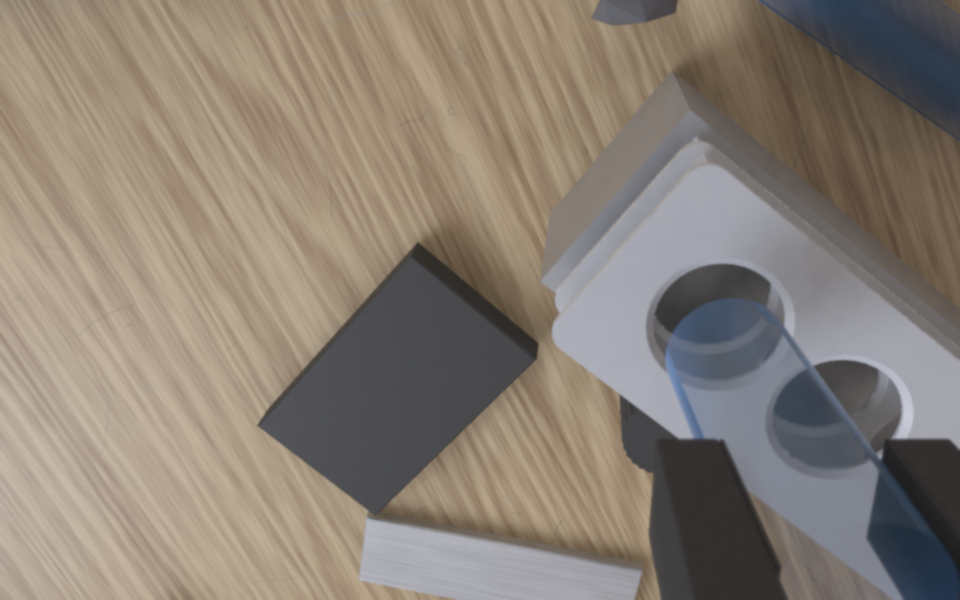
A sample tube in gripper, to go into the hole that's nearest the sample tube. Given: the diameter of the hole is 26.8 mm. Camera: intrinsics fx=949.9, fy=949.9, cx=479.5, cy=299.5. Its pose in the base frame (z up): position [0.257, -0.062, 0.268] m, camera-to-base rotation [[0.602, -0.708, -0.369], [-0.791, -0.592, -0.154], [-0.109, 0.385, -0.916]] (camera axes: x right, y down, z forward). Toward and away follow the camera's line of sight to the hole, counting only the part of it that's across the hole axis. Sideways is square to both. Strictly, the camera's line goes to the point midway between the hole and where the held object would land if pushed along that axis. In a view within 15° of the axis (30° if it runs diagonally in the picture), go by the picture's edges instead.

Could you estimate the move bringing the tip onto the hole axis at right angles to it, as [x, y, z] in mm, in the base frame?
[0.3, 0.0, 0.0]
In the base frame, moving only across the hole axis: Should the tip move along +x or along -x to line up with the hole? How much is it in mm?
0 mm
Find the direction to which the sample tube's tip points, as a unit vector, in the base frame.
[-0.07, 0.09, -0.99]
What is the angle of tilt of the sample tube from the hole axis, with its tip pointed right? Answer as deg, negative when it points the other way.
-5.9
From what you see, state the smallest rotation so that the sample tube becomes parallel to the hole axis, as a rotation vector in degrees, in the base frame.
[-5, -4, 0]
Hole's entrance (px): (719, 326)
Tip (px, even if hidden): (725, 352)
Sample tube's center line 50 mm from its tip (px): (807, 502)
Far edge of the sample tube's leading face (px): (739, 398)
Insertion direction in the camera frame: [0.11, -0.38, 0.92]
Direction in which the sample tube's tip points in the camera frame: [0.00, -0.39, 0.92]
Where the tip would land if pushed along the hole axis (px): (718, 327)
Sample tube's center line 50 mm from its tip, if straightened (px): (769, 501)
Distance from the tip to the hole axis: 0 mm
